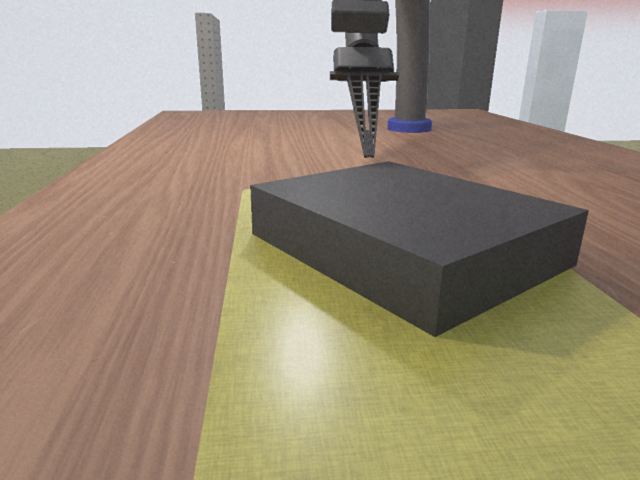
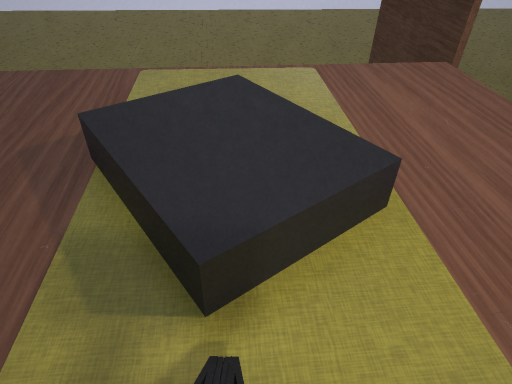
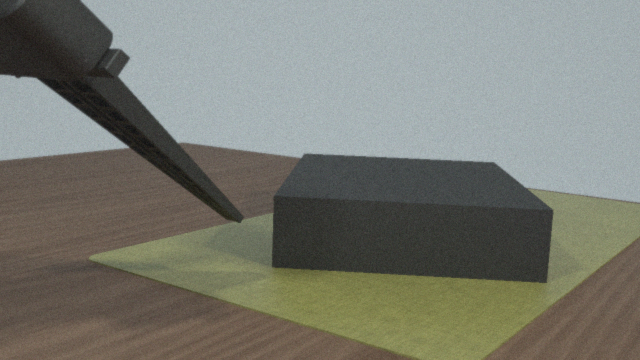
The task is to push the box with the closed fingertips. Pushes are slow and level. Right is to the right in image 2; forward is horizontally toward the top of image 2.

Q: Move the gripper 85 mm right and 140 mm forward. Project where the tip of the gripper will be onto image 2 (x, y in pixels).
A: (359, 165)

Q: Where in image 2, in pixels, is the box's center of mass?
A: (226, 158)

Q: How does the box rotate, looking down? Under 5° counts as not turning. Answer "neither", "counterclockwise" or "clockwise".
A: counterclockwise

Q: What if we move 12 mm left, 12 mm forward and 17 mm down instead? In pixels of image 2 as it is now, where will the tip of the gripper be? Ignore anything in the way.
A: (200, 354)
